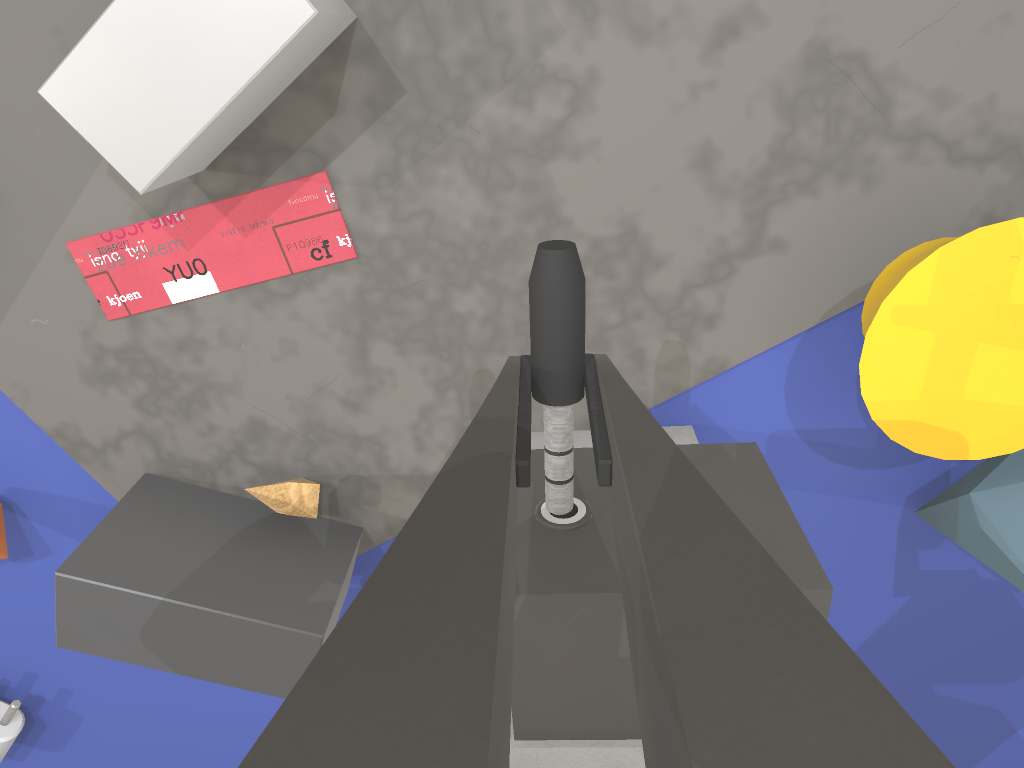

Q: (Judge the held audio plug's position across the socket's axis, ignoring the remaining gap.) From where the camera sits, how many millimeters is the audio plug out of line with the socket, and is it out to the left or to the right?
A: 0.9 mm, to the left
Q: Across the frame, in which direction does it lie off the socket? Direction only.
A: left
